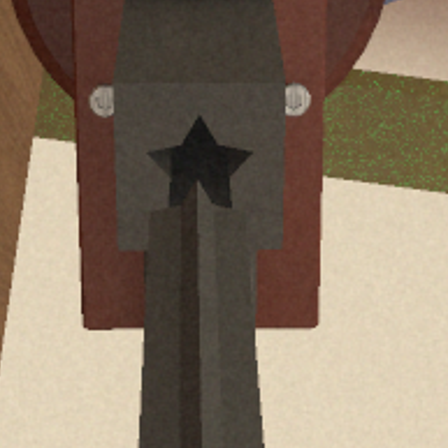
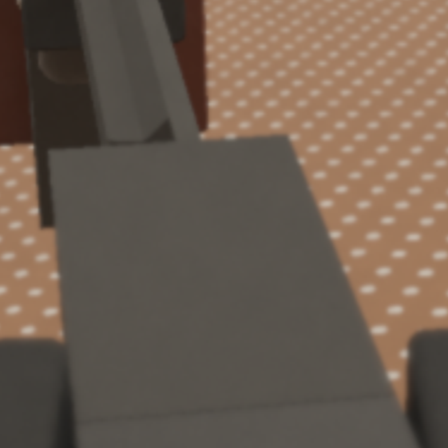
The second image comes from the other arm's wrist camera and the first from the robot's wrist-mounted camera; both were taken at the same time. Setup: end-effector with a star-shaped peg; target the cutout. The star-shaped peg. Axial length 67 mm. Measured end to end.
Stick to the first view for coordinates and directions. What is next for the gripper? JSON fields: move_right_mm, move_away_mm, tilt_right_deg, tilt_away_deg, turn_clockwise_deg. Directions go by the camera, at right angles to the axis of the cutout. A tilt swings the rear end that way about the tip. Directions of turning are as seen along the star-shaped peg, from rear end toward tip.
{"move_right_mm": 0.3, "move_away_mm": 0.0, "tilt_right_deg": 0, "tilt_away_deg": 0, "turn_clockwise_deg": 0}
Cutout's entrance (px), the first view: [199, 168]
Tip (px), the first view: [197, 225]
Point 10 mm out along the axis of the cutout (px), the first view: [200, 208]
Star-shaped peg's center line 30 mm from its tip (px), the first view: [200, 390]
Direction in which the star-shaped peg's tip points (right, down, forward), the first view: [-0.01, -0.52, 0.85]
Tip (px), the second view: [154, 167]
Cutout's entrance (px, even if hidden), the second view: [173, 246]
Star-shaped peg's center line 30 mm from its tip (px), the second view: [121, 32]
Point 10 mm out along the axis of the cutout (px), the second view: [159, 185]
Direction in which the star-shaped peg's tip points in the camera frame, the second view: [0.14, 0.49, -0.86]
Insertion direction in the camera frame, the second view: [0.14, 0.48, -0.87]
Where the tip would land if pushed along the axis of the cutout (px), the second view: [173, 249]
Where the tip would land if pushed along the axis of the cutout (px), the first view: [196, 169]
